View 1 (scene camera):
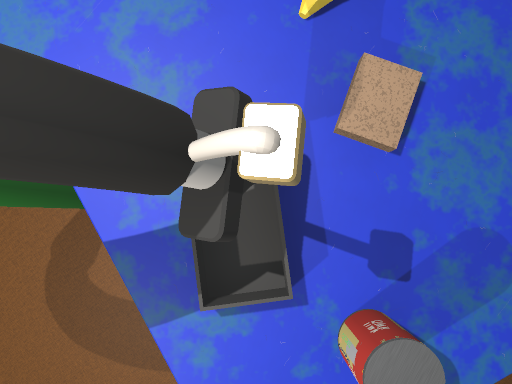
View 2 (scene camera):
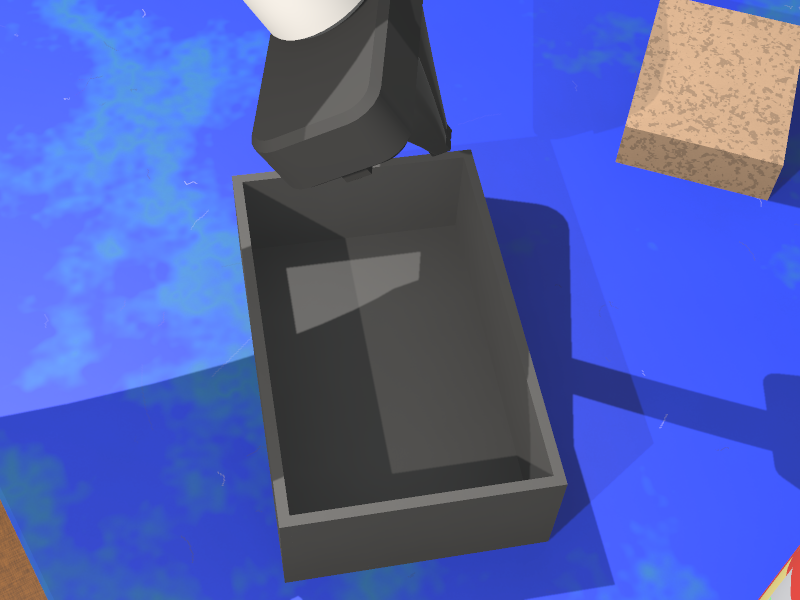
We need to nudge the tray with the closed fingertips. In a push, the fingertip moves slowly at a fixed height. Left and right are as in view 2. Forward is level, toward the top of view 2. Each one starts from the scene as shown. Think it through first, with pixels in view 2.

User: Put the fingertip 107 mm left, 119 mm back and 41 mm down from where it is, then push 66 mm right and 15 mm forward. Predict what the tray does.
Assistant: Center of mass: [383, 361]
Path: [141, 462] to [326, 430]
Looking along the push, its line passes 41 mm right of the center of mass.
Pushing on the right turns it counterclockwise.
Answer: It slides, and turns counterclockwise by about 10° (seen from above).

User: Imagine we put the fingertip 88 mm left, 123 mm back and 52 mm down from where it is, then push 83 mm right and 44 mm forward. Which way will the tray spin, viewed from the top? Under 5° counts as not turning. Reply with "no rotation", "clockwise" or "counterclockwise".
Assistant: Center of mass: [383, 361]
Path: [195, 488] to [422, 388]
Looking along the push, its line passes 26 mm right of the center of mass.
Pushing on the right turns it counterclockwise.
Answer: counterclockwise
